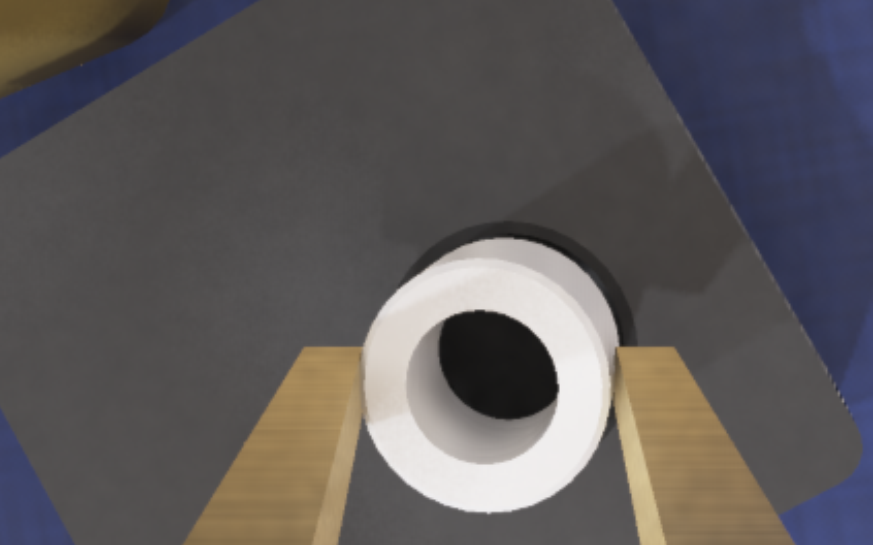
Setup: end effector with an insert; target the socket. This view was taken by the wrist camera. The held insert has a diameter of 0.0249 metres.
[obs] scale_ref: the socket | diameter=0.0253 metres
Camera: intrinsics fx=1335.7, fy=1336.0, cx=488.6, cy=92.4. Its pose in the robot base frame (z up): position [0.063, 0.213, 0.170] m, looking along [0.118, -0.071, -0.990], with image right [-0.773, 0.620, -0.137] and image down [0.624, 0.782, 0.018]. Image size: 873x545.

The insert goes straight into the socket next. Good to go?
Yes. It's lined up and straight, so push it straight in.
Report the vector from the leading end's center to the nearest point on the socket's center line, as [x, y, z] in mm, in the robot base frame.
[-0.1, 0.1, 0.0]
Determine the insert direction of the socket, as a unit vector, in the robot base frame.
[0.00, 0.00, -1.00]
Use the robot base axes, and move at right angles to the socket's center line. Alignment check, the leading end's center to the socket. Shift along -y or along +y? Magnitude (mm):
0.1 mm +y
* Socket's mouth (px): (509, 349)
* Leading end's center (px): (505, 351)
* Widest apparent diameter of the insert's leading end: 228 px
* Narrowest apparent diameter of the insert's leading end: 220 px
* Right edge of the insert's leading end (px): (619, 354)
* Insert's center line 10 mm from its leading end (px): (492, 371)
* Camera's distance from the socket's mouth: 15.1 cm
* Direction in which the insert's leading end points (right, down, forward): [0.15, -0.01, 0.99]
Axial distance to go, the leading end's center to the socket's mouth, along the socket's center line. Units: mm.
Unclear when looking along the axis: about 0 to 8 mm. A side view would settle it.
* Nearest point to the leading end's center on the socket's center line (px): (507, 351)
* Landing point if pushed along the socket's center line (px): (507, 348)
